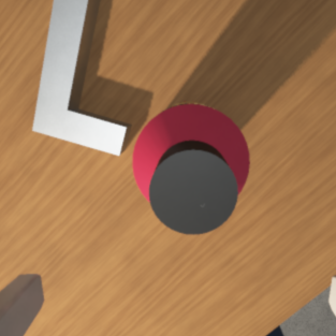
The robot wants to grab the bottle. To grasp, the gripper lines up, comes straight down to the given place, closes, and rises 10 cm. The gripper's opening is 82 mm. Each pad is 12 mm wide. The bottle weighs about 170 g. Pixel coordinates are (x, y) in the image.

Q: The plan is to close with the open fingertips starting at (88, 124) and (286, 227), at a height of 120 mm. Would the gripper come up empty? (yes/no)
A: no
